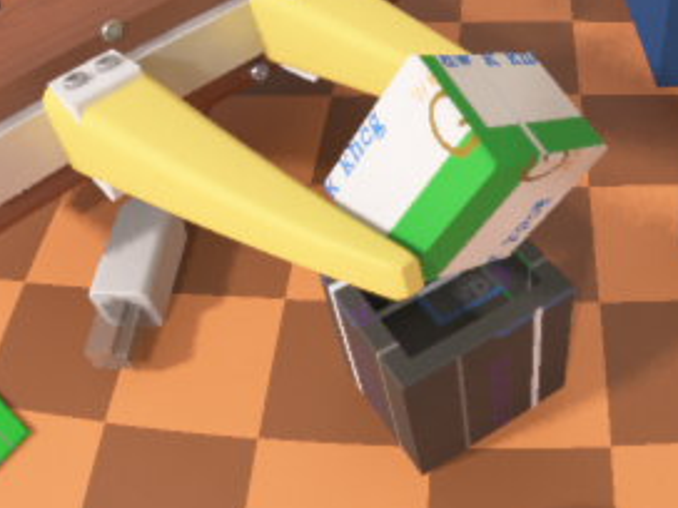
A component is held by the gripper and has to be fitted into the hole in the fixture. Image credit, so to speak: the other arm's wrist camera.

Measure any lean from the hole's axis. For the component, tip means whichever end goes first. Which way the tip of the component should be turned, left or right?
It should be turned to the right.

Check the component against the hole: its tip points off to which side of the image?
Left

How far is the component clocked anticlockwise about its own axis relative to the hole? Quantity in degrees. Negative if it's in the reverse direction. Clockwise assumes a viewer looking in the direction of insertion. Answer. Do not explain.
4

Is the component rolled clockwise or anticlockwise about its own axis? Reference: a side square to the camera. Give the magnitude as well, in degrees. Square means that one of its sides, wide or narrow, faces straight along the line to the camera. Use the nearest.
Clockwise, 27°

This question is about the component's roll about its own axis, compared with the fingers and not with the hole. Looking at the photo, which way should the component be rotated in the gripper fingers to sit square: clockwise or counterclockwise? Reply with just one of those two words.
counterclockwise

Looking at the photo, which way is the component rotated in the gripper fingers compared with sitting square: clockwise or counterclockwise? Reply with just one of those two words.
clockwise

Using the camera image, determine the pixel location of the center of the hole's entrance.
[444, 279]

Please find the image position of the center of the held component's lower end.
[417, 224]

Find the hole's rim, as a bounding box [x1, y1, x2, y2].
[348, 209, 542, 359]

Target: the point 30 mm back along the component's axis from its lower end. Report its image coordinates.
[513, 104]

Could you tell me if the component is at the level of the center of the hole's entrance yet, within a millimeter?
No

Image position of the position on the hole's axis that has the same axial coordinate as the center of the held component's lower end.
[437, 218]

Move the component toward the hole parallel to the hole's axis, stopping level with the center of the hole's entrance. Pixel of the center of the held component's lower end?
[426, 285]

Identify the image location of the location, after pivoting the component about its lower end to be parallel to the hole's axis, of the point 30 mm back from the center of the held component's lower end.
[401, 91]
